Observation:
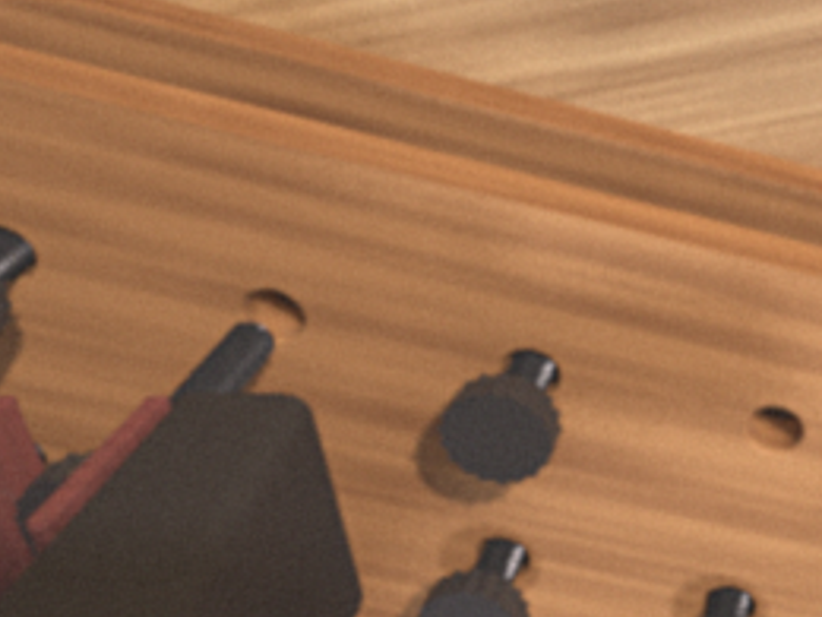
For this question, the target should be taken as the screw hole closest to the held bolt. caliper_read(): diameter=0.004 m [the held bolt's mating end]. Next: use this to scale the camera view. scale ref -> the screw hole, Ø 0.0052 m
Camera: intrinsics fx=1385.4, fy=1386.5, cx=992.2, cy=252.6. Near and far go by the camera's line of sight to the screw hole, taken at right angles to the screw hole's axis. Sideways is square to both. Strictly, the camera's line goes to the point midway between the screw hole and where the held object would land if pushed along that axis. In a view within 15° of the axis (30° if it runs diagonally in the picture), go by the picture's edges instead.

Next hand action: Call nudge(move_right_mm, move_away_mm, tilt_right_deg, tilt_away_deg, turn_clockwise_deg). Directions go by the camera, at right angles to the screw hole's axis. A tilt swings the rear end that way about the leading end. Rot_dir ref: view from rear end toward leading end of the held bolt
nudge(0.0, -0.4, 0, 0, 0)
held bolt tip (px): (253, 338)
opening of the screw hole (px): (273, 315)
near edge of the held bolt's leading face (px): (265, 325)
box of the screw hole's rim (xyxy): [242, 290, 303, 340]
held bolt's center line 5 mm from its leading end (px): (225, 370)
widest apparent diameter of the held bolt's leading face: 48 px
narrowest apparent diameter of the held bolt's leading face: 35 px
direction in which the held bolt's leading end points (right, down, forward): [0.00, -0.48, 0.88]
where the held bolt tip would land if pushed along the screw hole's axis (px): (271, 318)
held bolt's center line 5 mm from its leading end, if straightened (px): (225, 370)
